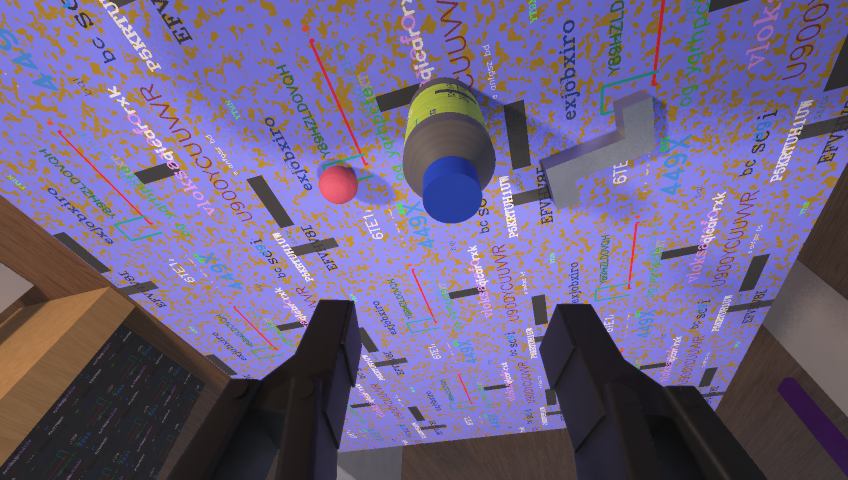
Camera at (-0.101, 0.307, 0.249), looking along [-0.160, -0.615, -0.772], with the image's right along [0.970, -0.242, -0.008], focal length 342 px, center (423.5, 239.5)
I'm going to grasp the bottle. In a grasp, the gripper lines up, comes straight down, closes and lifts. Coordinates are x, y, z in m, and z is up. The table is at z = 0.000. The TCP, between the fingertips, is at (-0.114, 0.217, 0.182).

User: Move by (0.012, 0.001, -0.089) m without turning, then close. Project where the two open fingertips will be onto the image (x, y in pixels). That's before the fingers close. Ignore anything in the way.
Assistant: (406, 176) and (523, 178)

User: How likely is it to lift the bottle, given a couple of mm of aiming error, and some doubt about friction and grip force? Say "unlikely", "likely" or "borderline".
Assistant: likely

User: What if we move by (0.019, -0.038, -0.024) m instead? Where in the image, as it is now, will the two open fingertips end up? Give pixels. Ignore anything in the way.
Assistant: (439, 324) and (578, 326)

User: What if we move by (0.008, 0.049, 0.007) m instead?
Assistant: (303, 207) and (590, 212)

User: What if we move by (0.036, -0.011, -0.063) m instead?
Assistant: (461, 214) and (590, 217)

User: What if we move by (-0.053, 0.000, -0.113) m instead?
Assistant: (305, 180) and (405, 182)
